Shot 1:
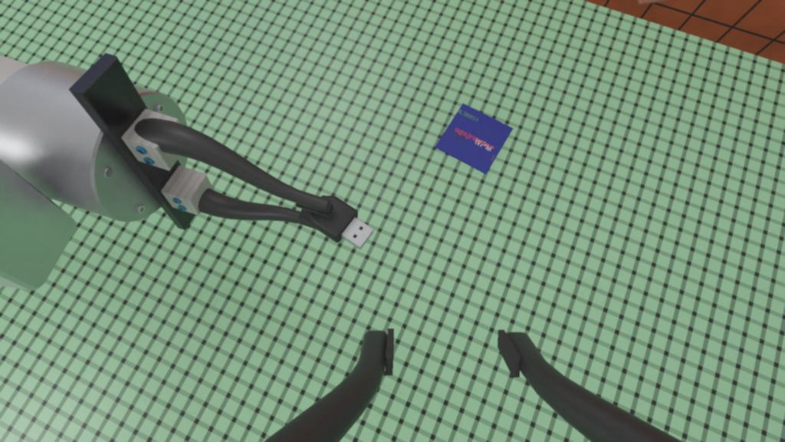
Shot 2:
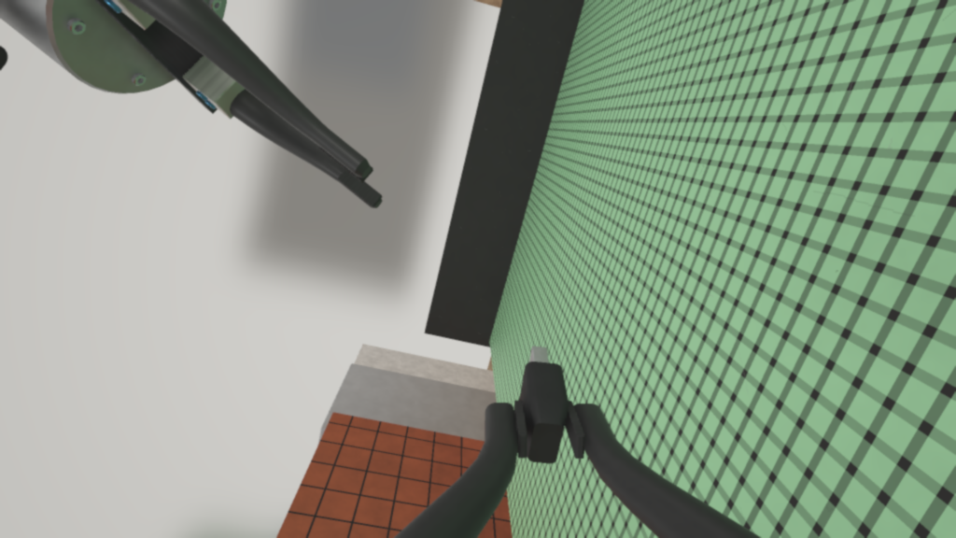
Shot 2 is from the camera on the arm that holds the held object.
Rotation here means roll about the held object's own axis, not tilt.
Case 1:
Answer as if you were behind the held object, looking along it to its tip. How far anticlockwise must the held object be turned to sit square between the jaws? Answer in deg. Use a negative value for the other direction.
6

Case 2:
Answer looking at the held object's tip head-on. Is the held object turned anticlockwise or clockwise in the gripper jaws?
Anticlockwise
